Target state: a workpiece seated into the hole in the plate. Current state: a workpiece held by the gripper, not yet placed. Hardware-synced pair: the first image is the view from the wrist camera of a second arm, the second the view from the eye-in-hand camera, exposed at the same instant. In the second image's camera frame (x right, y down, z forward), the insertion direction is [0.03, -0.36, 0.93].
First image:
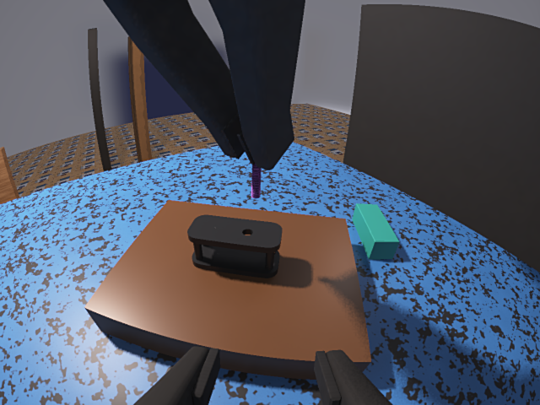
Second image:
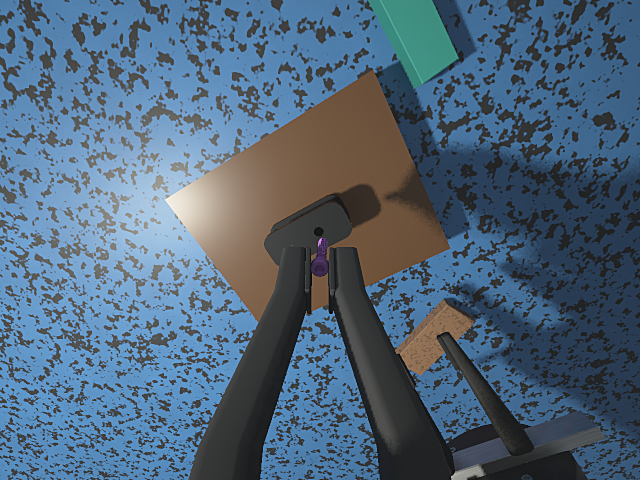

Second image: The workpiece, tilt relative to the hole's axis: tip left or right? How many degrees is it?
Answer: 1° right

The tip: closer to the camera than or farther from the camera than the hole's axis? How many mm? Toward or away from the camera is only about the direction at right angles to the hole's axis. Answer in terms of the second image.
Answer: 3.1 mm closer

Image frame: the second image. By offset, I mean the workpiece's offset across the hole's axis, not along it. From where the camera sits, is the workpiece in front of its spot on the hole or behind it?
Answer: in front

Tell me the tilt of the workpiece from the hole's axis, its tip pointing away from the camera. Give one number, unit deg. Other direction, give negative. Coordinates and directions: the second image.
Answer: 2

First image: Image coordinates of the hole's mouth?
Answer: [247, 232]

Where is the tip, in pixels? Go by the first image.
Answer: [255, 196]

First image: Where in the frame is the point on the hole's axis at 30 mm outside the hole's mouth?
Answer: [247, 186]

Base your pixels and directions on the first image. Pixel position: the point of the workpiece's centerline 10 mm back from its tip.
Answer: [256, 179]

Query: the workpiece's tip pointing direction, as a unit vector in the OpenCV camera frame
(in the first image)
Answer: [-0.05, 0.88, 0.47]

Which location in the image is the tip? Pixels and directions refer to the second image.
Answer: [323, 241]

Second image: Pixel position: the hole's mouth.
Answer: [318, 231]

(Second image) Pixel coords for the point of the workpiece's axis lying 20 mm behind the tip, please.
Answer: [321, 256]

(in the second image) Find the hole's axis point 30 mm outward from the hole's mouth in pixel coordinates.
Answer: [316, 251]

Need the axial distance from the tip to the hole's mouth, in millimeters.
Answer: 23.6

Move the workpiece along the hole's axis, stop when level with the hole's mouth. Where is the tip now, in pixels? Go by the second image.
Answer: [324, 227]

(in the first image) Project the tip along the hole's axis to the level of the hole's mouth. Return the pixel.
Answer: [254, 232]
